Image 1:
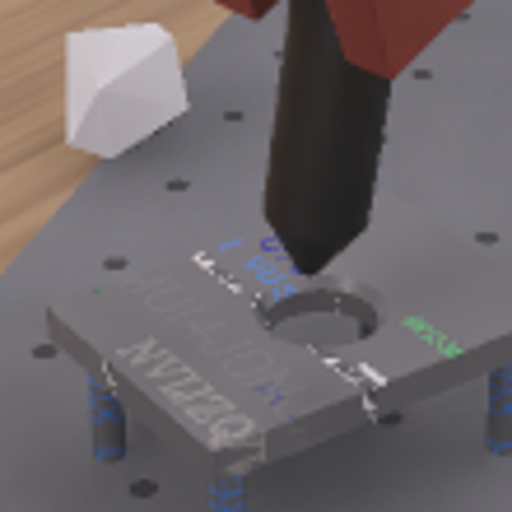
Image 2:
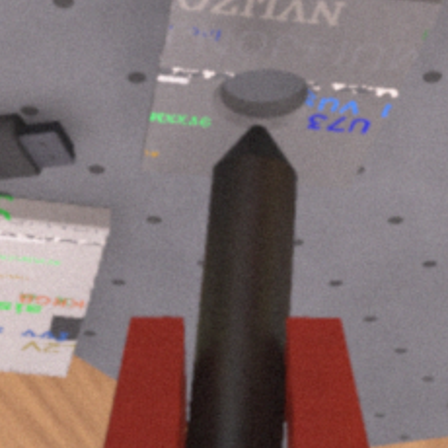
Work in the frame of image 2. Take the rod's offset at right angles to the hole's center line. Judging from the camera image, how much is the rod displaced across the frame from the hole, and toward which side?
1.2 mm toward the left

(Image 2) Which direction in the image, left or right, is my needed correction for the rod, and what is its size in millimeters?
Right, 1.2 mm

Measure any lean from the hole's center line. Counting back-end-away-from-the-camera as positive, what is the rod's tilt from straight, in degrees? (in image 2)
6 degrees

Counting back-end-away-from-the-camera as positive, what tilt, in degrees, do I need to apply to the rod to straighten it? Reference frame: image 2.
-6 degrees

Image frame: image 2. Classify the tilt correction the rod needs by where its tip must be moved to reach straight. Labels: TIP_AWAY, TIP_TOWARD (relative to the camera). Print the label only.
TIP_AWAY

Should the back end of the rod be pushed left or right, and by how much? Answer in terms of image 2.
Right, 5°

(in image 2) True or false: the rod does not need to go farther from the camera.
False
